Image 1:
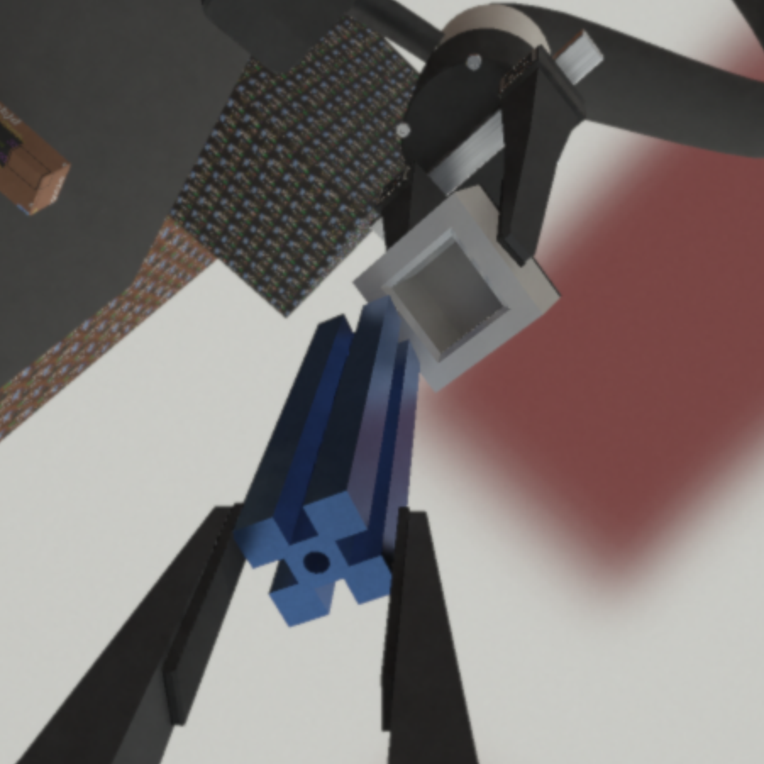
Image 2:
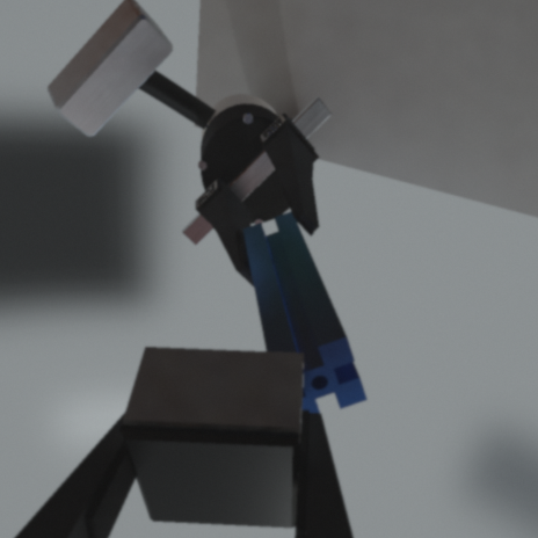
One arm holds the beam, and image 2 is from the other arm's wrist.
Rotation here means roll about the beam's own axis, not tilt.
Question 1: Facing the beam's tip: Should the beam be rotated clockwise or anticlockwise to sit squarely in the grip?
anticlockwise
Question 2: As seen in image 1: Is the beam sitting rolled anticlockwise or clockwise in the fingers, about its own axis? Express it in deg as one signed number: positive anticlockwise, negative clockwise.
24
